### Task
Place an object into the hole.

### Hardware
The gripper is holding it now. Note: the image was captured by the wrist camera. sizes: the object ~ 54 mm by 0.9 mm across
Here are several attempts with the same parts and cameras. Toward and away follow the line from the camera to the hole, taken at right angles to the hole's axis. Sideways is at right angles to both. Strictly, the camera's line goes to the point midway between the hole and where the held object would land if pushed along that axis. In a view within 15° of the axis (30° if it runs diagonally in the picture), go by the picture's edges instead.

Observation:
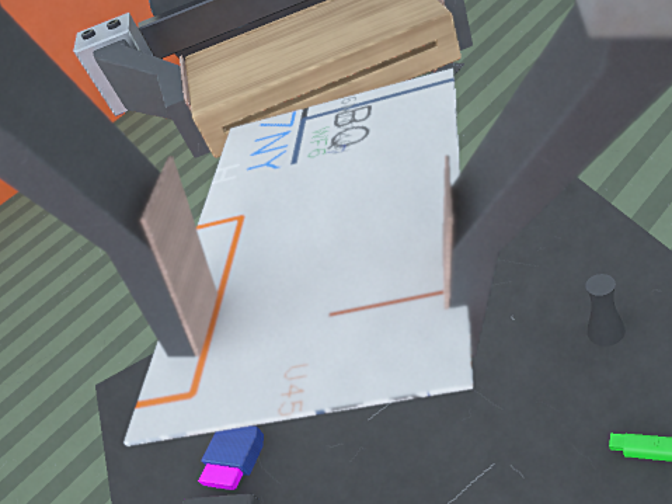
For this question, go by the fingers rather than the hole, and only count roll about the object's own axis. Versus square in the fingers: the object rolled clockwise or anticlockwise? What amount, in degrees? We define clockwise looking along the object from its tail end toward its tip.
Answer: anticlockwise, 16°
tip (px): [338, 100]
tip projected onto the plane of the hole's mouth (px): [330, 86]

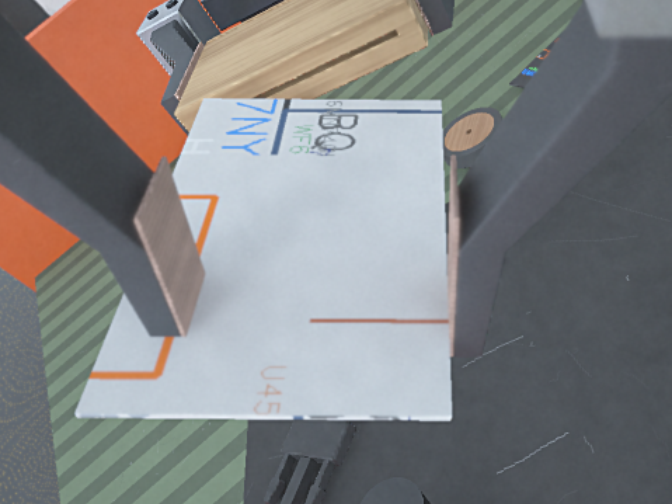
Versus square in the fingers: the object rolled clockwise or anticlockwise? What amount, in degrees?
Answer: clockwise, 1°
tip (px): [322, 100]
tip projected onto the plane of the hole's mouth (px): [327, 78]

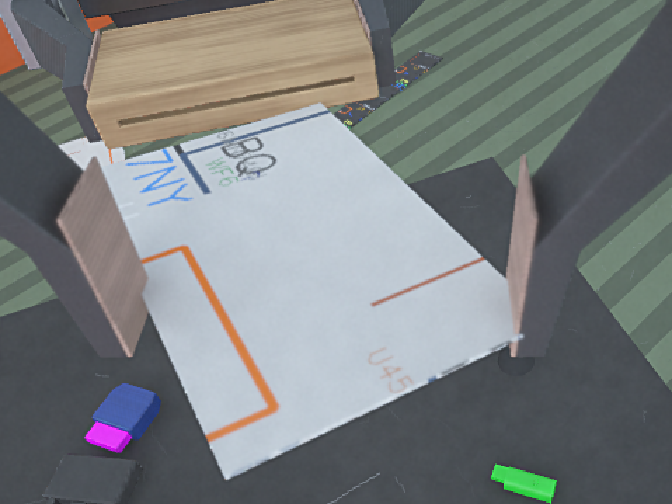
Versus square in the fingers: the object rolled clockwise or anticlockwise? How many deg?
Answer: anticlockwise, 1°
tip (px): [210, 136]
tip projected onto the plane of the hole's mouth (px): [210, 115]

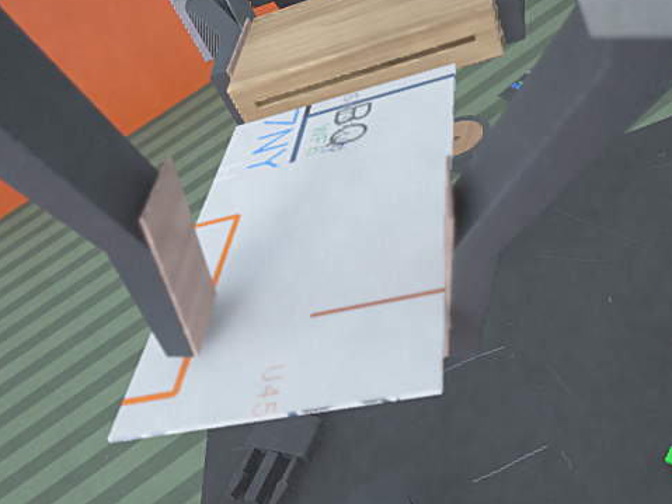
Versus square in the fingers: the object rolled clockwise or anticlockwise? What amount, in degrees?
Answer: anticlockwise, 18°
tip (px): [341, 97]
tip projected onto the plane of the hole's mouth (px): [343, 79]
